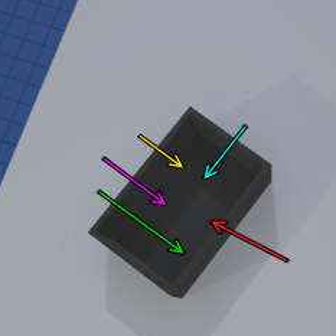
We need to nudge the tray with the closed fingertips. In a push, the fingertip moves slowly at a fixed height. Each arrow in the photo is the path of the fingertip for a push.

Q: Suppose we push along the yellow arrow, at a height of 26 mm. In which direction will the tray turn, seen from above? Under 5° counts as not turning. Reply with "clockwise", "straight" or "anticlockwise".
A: clockwise
